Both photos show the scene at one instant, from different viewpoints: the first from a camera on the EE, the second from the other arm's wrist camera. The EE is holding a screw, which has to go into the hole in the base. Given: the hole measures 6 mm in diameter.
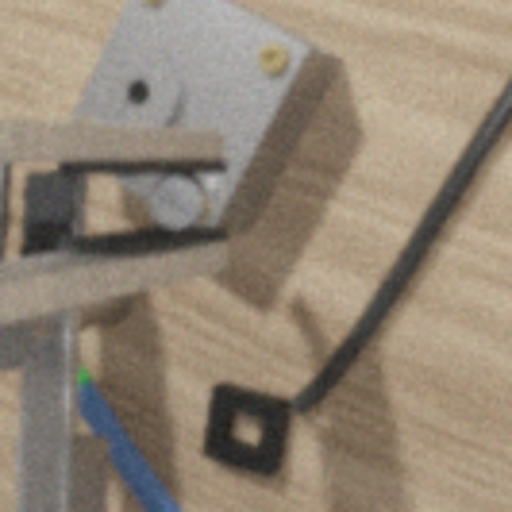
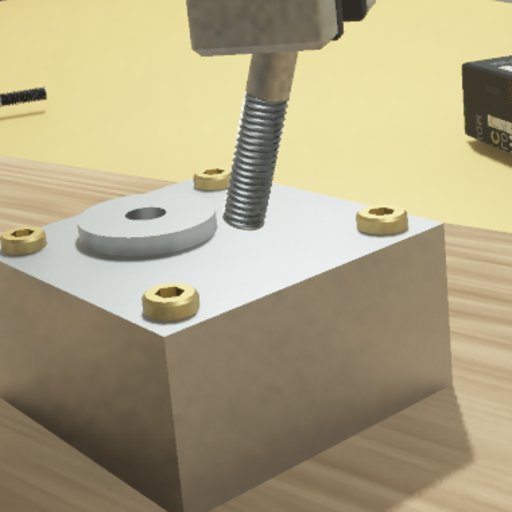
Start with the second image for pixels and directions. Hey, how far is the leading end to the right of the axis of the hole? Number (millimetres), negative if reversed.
12.2
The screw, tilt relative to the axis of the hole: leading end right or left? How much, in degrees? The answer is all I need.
14 degrees left
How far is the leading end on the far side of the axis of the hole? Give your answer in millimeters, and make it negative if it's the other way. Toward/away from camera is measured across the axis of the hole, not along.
-27.0
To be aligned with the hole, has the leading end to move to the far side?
Yes
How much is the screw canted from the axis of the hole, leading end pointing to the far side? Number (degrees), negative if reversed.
8
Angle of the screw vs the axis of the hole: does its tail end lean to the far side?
No
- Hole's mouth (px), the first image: (138,92)
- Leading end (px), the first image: (211,187)
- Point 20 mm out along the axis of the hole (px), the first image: (85,85)
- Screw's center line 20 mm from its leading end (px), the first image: (190,196)
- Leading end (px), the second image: (243,221)
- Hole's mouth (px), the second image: (145,213)
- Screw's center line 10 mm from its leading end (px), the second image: (258,142)
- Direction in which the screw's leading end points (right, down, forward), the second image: [-0.10, 0.93, 0.36]
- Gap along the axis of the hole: 6.8 mm
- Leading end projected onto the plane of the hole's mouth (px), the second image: (248,276)
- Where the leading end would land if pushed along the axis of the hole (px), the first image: (225,186)
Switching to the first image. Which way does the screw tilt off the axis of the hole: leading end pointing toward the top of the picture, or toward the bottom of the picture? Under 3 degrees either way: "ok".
ok
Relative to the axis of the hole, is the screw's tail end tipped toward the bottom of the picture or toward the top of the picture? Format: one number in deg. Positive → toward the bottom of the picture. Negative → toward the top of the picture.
2
